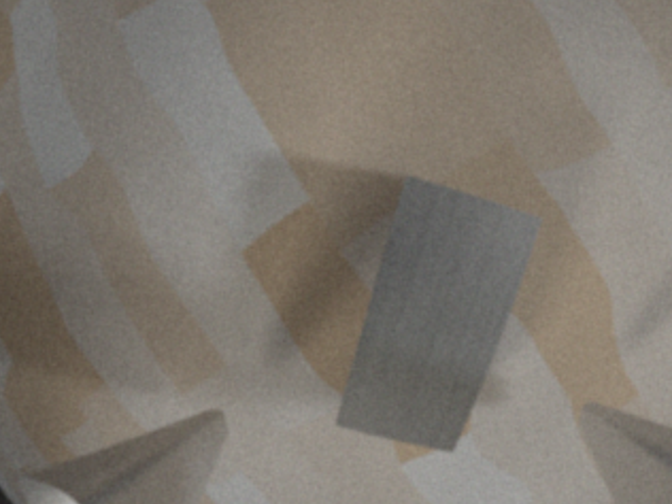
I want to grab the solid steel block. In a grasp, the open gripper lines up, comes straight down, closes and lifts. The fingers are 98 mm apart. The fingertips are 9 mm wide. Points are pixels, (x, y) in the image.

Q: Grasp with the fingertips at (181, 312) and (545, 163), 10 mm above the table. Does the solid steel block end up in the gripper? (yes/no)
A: no
